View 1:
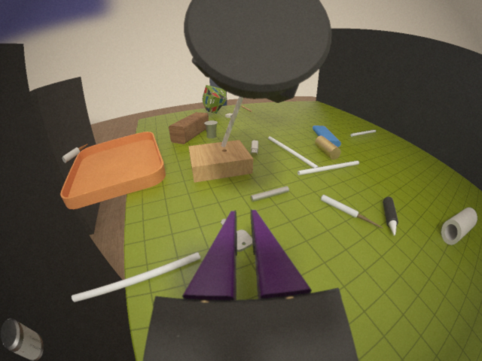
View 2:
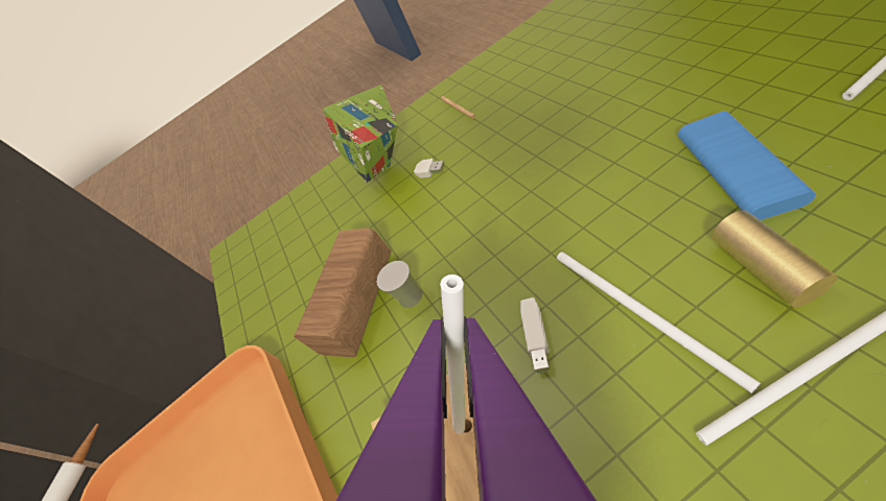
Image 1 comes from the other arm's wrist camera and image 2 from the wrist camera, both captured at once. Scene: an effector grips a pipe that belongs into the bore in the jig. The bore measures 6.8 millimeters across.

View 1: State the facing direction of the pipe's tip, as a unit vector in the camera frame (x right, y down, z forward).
[-0.34, 0.77, 0.55]
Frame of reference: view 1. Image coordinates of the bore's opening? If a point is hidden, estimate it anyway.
(224, 150)
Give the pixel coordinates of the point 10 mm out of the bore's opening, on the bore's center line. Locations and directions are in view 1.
(224, 144)
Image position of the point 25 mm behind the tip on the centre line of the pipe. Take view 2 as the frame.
(458, 411)
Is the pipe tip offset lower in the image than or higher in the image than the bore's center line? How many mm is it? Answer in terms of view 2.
Lower, 3.1 mm
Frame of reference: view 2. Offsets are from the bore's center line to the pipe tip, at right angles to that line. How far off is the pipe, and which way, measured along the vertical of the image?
3.1 mm toward the bottom
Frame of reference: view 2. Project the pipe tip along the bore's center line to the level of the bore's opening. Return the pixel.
(464, 432)
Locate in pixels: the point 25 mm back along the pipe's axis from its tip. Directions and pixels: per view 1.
(228, 131)
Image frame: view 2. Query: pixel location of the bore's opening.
(465, 425)
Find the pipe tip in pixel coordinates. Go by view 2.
(458, 427)
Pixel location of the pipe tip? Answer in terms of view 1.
(223, 146)
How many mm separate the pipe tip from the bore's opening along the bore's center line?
8.7 mm
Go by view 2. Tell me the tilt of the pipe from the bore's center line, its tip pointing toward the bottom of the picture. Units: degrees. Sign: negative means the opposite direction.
1
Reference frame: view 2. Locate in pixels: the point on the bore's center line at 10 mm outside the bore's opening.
(459, 420)
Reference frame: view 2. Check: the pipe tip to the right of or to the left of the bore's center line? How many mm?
Left, 0.8 mm
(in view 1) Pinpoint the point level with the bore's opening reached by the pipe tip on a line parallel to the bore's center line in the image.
(223, 151)
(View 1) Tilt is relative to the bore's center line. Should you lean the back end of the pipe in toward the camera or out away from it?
away
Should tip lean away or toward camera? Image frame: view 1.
toward
